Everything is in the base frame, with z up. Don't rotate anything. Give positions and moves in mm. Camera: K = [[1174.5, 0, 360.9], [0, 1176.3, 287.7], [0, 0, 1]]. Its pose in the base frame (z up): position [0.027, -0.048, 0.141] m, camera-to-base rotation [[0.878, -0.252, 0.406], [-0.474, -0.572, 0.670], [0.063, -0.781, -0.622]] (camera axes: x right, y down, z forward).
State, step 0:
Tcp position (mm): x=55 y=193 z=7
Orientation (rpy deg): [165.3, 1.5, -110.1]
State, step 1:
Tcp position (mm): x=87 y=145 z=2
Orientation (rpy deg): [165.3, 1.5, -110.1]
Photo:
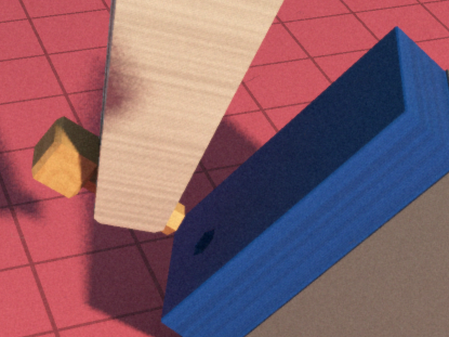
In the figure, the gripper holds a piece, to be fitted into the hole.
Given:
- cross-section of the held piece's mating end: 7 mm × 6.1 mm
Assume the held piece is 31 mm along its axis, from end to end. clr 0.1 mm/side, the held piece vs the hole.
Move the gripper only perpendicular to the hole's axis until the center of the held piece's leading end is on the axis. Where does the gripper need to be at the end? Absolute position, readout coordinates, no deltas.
x=87 y=149 z=0

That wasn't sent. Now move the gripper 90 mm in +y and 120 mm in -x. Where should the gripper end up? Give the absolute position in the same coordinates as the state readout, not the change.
x=-33 y=235 z=2
